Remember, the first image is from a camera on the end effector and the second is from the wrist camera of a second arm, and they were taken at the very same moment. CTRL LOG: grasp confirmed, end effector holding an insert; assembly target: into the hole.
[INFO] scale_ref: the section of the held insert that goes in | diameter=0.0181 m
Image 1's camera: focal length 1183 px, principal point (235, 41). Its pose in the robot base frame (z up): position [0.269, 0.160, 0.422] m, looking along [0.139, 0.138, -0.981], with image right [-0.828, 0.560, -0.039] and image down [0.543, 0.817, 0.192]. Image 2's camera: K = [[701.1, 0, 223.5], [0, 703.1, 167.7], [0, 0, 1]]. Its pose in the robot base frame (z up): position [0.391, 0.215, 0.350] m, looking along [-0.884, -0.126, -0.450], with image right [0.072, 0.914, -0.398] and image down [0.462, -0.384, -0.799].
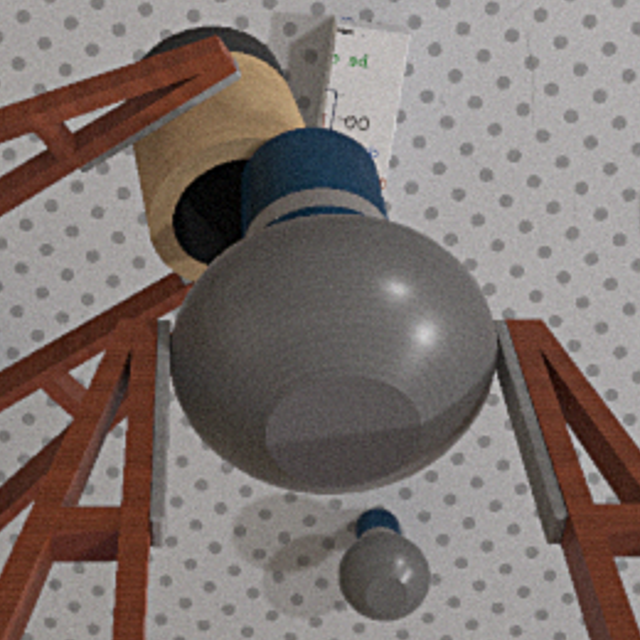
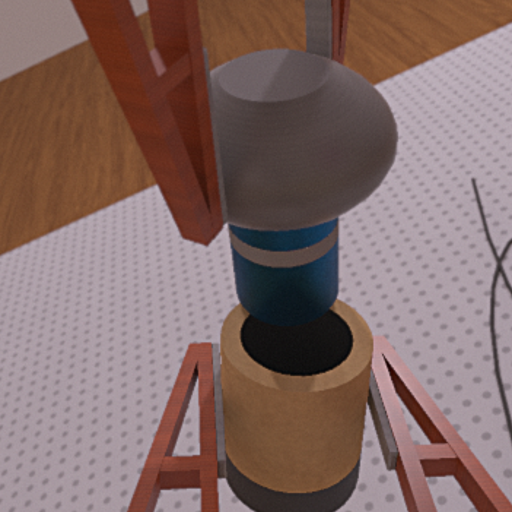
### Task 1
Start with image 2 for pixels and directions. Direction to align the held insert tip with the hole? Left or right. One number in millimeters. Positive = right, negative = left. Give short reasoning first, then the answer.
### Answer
Leading end at (287, 289), hole at (296, 335)
Gap along the axis ≈ 1.5 mm
Pushed straight in, it lands at (287, 295)
Its miss has a component of 10.7 px left
Scale that way ≈ 5.9 px/mm
Offset = 10.7 / 5.9 = 1.8 mm
Final answer: 1.8
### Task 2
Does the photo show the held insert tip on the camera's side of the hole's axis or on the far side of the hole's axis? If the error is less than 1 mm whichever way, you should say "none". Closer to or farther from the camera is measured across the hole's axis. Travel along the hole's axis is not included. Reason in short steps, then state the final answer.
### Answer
Image 2: leading end at (287, 289), hole at (296, 335)
Image 1: leading end at (309, 181), hole at (241, 215)
Let g be the gap along the axis, d the offset away from image 2's camera, and s the offset to the right in image 2
s ≈ -1.8 mm
In image 2 it looks 7.8 mm out along the axis: 0.76 g + 0.65 d + 0.01 s = 7.8
In image 1 it looks 9.8 mm across the axis (right is positive): 0.99 d + 0.15 s = 9.8
Solving: g = 1.6 mm, d = 10.2 mm
Final answer: far side
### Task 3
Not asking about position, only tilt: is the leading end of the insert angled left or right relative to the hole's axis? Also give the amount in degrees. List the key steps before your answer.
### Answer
Leading end at (287, 289)
30 mm back along its center line: (278, 146)
If it were straight, that would be at (293, 133)
The difference has a component of 14.3 px left
At about 6.53 px/mm, that's 14.3 / 6.53 = 2.2 mm
Its back end leans asin(2.2 / 30) = 4° that way, so its leading end points right
Final answer: right, 4°
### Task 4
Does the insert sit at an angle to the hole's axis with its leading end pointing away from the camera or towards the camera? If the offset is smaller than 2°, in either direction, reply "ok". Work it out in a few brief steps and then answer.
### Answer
Leading end at (287, 289)
30 mm back along its center line: (278, 146)
If it were straight, that would be at (293, 133)
The difference has a component of 11.6 px towards the camera
At about 2.79 px/mm, that's 11.6 / 2.79 = 4.2 mm
Its back end leans asin(4.2 / 30) = 8° that way, so its leading end points away from the camera
Final answer: away
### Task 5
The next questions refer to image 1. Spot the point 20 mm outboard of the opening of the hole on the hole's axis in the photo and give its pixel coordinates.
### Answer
(272, 319)
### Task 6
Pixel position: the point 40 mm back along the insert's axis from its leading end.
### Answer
(341, 415)
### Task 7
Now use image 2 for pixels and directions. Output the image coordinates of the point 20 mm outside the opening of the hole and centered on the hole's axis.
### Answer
(301, 232)
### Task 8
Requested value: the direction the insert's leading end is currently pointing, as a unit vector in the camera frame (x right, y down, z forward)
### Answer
[0.10, 0.81, 0.57]
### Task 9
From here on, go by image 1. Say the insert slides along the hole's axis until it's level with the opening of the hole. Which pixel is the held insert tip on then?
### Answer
(306, 174)
